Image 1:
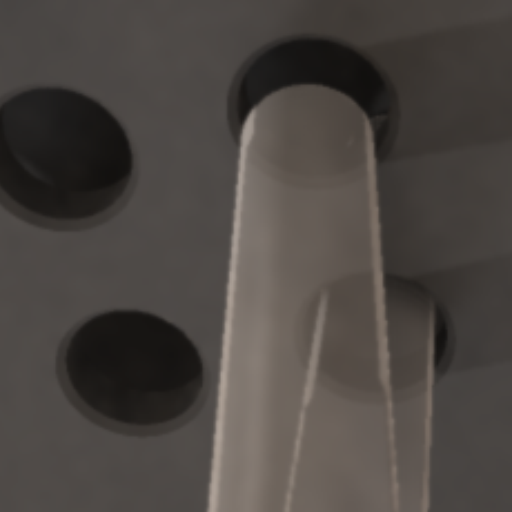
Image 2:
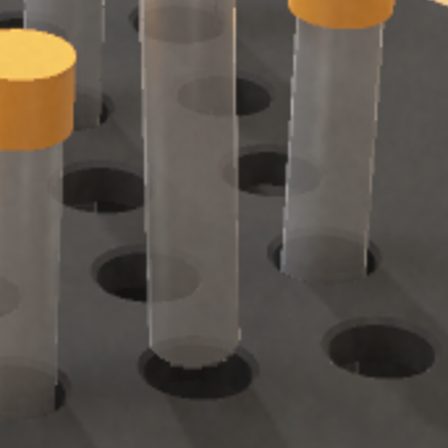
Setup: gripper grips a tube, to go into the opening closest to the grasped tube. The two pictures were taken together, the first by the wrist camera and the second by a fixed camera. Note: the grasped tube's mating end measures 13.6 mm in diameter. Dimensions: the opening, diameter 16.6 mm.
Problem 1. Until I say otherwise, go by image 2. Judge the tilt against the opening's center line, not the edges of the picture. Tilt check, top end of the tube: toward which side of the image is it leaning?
Left
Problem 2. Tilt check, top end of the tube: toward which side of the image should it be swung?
Right
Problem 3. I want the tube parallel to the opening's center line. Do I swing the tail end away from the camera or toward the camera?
Away
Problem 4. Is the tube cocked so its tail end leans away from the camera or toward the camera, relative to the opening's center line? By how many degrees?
6° toward
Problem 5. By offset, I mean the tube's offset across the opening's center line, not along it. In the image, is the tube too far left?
Yes
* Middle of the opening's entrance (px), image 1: (312, 113)
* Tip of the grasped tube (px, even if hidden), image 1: (307, 136)
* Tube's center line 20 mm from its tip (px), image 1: (306, 250)
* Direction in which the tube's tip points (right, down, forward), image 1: [0.00, -0.47, 0.88]
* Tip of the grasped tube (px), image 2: (194, 344)
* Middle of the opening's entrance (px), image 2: (198, 367)
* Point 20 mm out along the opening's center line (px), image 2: (204, 251)
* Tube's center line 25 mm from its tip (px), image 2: (191, 207)
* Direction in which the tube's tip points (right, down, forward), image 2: [0.01, 0.87, 0.50]
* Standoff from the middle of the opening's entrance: 3.8 mm
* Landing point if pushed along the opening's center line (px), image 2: (193, 366)
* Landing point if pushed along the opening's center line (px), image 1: (311, 120)
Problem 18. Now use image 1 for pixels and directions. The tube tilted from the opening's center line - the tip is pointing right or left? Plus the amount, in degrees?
6° left
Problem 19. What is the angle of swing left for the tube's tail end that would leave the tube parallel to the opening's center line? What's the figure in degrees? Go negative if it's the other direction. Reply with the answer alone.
6
